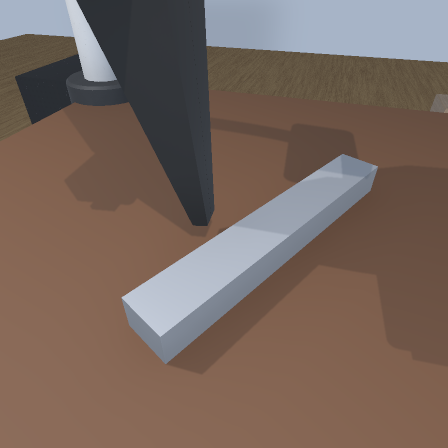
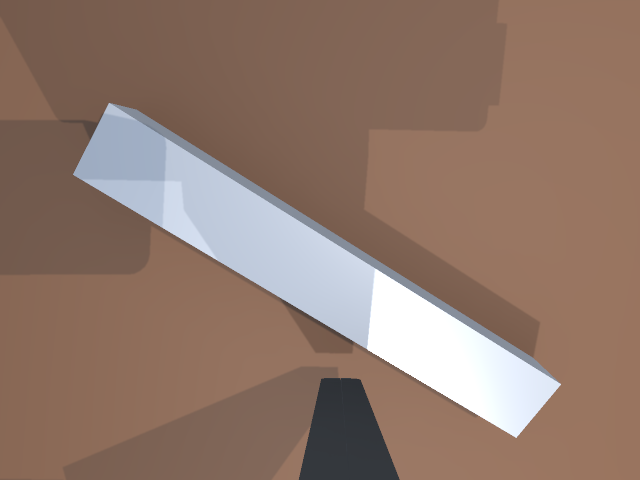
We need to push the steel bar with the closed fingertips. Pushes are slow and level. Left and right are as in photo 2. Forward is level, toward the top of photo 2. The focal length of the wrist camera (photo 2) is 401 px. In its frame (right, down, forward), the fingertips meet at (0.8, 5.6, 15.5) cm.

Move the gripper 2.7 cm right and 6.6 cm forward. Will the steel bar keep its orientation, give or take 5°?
No

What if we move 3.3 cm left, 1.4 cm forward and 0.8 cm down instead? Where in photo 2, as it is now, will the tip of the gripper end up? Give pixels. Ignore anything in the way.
(256, 342)

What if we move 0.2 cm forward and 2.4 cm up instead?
(344, 419)

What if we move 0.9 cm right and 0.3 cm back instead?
(364, 392)

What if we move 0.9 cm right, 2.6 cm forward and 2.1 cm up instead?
(373, 348)

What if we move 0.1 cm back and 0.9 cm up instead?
(341, 401)
